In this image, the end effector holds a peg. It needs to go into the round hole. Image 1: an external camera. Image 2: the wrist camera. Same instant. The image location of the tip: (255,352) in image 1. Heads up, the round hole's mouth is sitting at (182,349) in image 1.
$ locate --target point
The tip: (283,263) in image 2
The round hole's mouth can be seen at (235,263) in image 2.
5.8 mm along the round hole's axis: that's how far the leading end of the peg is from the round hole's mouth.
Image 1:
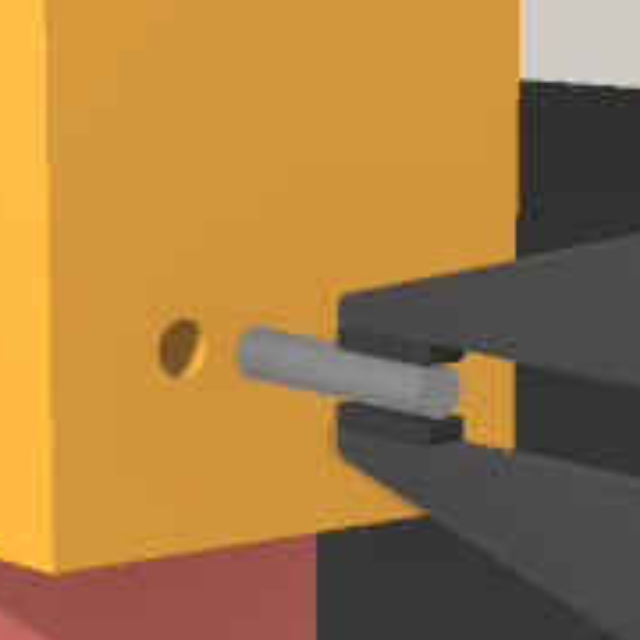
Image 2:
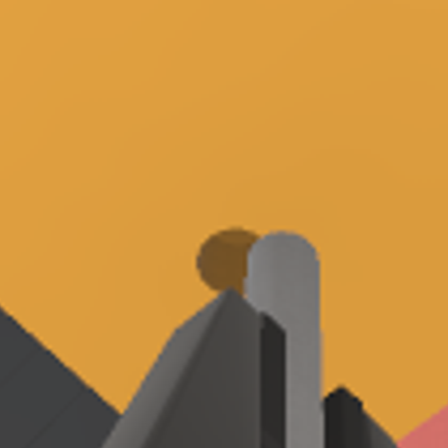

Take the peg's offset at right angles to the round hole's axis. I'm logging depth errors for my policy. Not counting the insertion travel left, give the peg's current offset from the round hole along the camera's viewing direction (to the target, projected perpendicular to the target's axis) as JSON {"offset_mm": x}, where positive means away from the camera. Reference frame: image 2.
{"offset_mm": -3}
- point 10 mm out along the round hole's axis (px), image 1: (241,361)
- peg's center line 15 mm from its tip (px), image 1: (346,371)
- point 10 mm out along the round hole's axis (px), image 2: (231,330)
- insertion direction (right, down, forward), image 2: [0.02, -0.39, 0.92]
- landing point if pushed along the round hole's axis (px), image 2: (283,226)
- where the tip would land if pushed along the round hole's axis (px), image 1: (221,345)
